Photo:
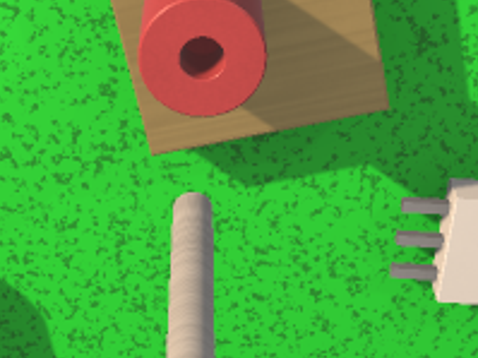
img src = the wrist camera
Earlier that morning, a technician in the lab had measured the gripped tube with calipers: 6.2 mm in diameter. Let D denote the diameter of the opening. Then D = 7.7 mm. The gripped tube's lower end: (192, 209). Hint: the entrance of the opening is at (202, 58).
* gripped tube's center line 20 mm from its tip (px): (191, 277)
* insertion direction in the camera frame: [0.02, -0.49, 0.87]
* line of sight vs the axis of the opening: 22°
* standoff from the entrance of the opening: 30 mm
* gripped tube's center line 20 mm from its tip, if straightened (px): (191, 277)
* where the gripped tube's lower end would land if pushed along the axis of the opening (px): (194, 128)
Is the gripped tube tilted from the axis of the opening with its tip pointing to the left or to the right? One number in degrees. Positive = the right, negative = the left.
0
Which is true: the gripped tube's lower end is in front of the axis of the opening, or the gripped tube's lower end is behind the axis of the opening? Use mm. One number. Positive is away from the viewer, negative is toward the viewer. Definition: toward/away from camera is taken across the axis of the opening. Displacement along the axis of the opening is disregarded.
13
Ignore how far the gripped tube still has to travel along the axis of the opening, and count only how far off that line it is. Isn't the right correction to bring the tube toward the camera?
Yes
